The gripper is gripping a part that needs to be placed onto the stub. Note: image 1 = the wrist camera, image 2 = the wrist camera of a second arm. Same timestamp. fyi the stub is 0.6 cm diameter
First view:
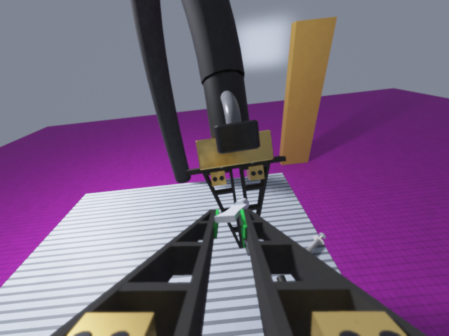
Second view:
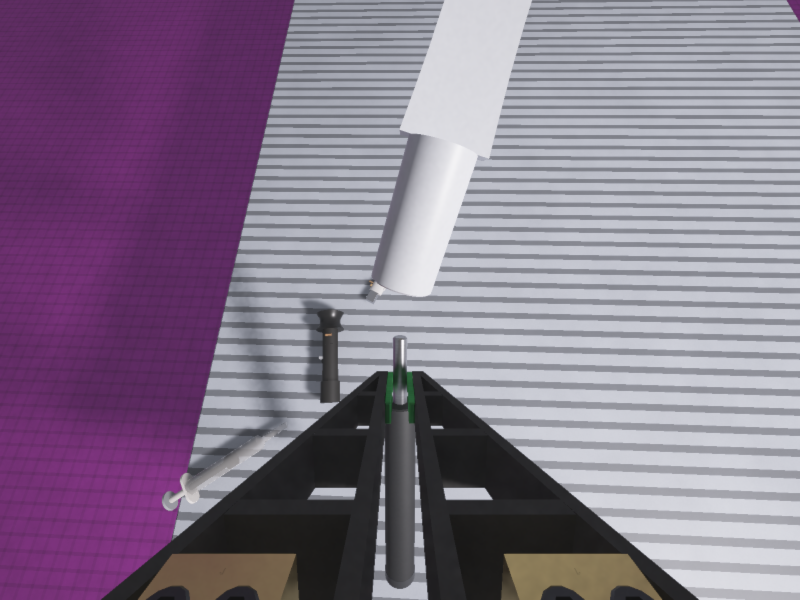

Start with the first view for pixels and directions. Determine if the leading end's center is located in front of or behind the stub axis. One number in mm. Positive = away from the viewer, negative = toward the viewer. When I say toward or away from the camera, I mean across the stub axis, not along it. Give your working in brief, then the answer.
The first view: leading end at (244, 203), stub at (249, 254)
The second view: leading end at (400, 284), stub at (399, 336)
Let g be the gap along the axis, d the offset away from the first view's camera, and s the offset to the right in the first view
s ≈ 11.9 mm
In the first view it looks -43.8 mm out along the axis: 0.54 g + 0.84 d - 0.04 s = -43.8
In the second view it looks 8.7 mm out along the axis: 0.96 g + 0.27 d - 0.05 s = 8.7
Solving: g = 29.5 mm, d = -70.6 mm
So: -70.6

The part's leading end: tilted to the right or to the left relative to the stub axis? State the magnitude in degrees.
14 deg right

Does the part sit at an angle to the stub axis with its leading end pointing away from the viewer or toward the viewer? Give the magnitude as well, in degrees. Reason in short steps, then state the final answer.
Leading end at (244, 203)
50 mm back along its center line: (231, 213)
If it were straight, that would be at (253, 224)
The difference has a component of 15.4 px toward the viewer
At about 1.38 px/mm, that's 15.4 / 1.38 = 11.2 mm
Its rear end leans asin(11.2 / 50) = 13° that way, so its leading end points away from the viewer
So: 13 deg away
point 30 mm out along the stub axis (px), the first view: (253, 271)
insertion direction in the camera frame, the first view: [-0.02, -0.09, 1.00]
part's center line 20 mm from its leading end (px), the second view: (439, 158)
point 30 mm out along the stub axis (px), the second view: (399, 262)
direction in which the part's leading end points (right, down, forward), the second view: [-0.28, 0.90, 0.33]
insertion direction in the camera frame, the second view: [0.00, 0.99, 0.16]
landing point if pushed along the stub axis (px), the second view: (400, 443)
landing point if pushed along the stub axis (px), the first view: (240, 196)

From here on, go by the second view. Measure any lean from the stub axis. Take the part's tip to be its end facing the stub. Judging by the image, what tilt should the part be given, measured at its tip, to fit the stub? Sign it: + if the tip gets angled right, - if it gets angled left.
16°

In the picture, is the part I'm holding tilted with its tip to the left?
Yes
